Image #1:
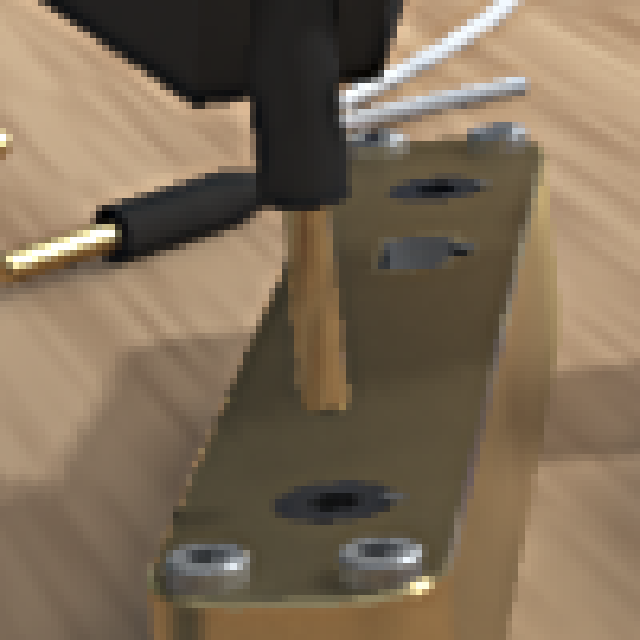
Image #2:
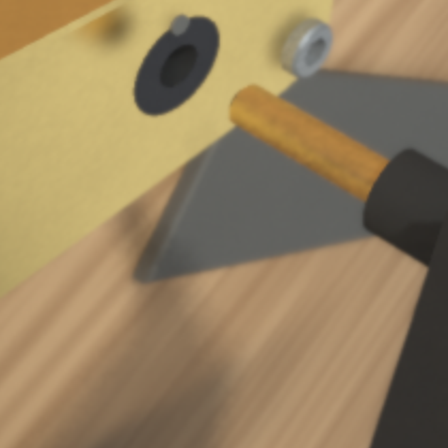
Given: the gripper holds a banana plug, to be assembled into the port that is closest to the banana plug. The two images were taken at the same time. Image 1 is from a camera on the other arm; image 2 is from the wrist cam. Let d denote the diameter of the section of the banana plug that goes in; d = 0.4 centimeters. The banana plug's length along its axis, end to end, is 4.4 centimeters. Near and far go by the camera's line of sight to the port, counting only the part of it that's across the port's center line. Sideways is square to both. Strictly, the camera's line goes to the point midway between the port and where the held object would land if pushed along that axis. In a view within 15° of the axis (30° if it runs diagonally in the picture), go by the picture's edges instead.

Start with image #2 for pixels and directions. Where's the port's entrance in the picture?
(178, 65)
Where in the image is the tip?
(240, 101)
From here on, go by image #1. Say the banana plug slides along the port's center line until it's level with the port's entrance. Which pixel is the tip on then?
(334, 502)
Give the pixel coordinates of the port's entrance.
(334, 502)
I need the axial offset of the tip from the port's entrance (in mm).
8.2
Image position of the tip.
(325, 408)
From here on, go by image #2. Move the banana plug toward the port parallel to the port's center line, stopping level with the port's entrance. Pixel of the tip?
(178, 65)
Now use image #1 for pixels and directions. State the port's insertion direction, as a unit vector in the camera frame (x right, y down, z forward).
[0.11, 0.99, 0.13]
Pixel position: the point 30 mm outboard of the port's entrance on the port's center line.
(300, 153)
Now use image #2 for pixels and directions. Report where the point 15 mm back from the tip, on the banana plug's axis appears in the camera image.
(364, 173)
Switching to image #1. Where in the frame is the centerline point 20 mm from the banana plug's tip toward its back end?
(302, 175)
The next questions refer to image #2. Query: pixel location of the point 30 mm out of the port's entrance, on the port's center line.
(426, 209)
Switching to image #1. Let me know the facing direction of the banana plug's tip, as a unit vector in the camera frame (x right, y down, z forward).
[0.11, 0.99, 0.12]
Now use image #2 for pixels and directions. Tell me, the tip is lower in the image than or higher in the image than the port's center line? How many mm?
0.0 mm
